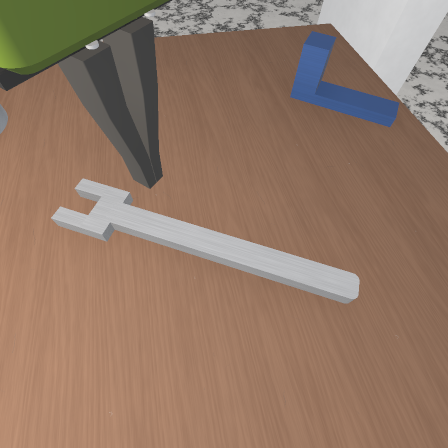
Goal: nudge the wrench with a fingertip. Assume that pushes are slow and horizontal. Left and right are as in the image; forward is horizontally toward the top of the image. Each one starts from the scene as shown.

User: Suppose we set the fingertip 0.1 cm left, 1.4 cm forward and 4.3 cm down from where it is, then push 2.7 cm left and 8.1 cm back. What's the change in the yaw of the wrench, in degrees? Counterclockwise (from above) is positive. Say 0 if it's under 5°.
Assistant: 30

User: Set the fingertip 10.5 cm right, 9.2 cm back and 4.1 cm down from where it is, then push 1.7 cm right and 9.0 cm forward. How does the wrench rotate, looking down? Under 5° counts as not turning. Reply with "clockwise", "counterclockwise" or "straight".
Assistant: counterclockwise

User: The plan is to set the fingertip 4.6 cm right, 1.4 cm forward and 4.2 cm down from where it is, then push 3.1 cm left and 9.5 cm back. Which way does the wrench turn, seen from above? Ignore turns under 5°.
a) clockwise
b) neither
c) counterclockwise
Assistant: a

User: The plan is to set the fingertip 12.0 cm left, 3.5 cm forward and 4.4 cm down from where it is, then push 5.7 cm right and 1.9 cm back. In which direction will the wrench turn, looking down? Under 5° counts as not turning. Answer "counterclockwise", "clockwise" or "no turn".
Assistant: no turn

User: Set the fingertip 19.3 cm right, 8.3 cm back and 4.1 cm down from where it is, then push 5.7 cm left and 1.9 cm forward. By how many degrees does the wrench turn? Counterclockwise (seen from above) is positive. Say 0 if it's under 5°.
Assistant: 0

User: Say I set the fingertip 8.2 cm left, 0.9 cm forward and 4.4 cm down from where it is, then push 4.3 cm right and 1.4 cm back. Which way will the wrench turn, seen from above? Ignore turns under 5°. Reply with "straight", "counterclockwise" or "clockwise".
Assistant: straight
